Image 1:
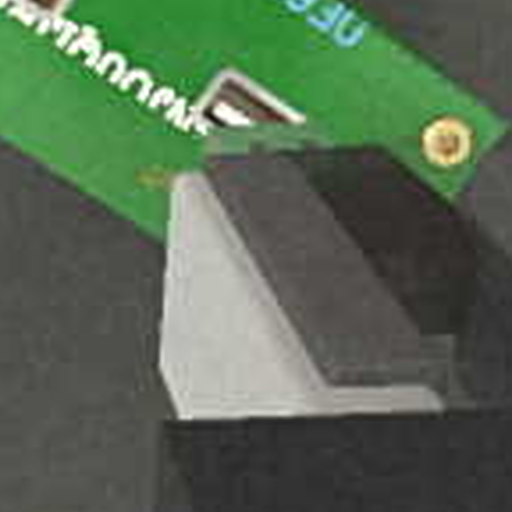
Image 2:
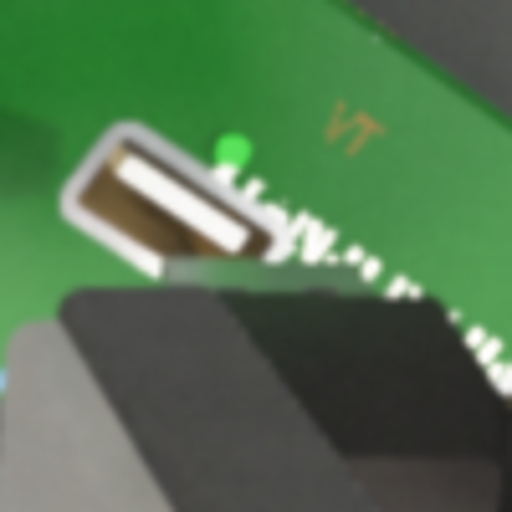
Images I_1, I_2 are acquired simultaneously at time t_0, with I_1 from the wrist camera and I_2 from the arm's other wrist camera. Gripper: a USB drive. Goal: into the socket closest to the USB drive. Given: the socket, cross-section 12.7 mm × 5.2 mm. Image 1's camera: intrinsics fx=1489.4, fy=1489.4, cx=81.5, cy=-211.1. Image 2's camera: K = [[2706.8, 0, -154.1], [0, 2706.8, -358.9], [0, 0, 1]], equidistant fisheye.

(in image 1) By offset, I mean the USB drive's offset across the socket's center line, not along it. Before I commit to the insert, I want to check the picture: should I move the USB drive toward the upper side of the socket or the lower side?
Move it toward the lower side in the picture.
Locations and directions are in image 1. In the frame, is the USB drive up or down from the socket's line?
It's up from the line in the frame.
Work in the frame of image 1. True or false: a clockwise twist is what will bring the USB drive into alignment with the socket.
True
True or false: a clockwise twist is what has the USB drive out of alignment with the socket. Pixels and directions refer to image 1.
False
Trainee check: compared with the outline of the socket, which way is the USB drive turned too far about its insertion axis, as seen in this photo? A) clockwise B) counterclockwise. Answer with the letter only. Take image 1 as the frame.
B
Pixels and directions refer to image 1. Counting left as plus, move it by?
-2.5 mm
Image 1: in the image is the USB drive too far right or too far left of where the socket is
too far left
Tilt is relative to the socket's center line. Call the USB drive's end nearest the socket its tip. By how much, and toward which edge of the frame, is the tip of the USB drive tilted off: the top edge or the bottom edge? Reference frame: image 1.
2° toward the top edge
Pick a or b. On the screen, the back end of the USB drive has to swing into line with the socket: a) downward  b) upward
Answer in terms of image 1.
b
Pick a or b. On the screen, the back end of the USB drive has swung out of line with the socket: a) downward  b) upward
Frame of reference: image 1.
a
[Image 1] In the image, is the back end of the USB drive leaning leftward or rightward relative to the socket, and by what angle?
Rightward, 7°
